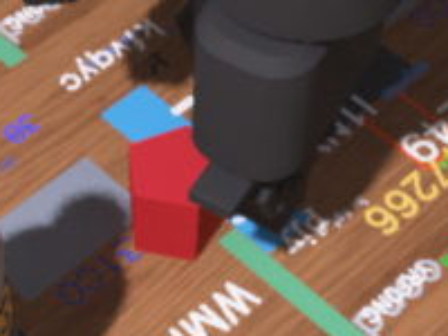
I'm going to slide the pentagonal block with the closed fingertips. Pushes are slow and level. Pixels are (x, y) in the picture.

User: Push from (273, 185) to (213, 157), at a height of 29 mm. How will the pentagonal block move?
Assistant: It slides, and turns counterclockwise by about 25° (seen from above).
